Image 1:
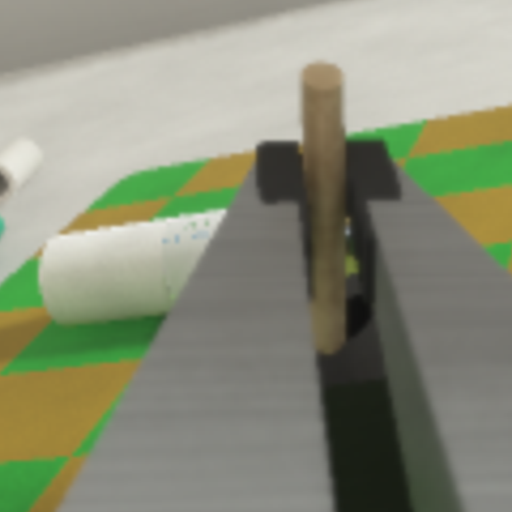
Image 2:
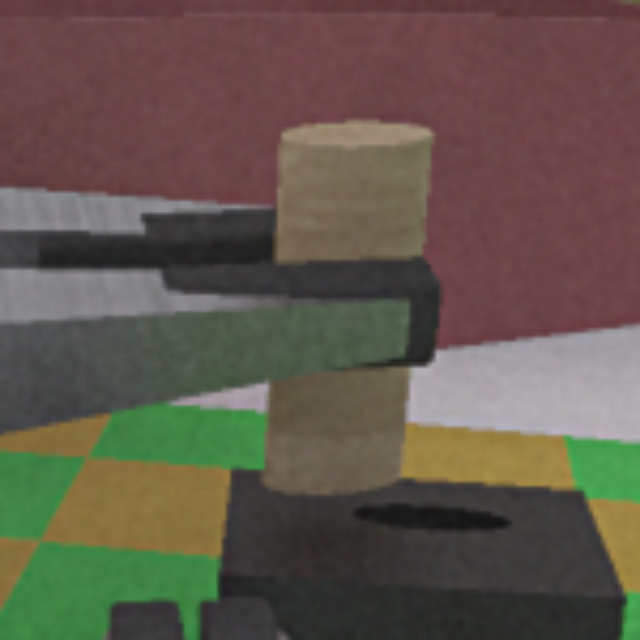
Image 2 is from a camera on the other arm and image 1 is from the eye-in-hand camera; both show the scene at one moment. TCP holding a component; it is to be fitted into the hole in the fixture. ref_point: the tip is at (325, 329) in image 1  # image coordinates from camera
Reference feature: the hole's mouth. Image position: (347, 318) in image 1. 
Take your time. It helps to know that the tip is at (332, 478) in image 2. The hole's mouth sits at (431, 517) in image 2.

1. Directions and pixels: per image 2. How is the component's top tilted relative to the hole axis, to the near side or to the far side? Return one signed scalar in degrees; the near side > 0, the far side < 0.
14
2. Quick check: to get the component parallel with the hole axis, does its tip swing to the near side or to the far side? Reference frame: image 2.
Near side
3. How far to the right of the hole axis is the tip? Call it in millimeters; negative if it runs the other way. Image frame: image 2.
-9
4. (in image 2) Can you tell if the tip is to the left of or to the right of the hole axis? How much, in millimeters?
Left, 9 mm
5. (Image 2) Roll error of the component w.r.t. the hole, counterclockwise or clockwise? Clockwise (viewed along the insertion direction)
Counterclockwise
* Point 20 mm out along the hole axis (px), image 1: (311, 182)
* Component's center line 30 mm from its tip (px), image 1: (322, 107)
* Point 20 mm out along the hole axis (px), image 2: (449, 307)
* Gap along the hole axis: 3 mm
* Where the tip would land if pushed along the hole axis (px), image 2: (330, 508)
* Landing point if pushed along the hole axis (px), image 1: (331, 350)
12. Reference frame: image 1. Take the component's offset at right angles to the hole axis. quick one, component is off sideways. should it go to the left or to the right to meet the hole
to the right
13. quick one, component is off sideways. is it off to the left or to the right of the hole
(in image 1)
to the left
